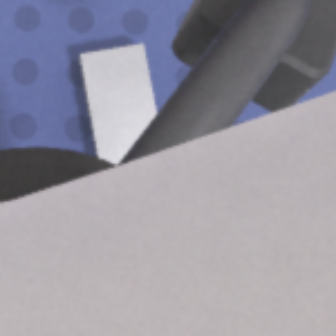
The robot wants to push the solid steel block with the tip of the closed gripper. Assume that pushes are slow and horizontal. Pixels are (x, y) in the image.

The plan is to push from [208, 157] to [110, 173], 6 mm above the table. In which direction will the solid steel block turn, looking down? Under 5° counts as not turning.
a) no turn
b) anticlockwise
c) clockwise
c
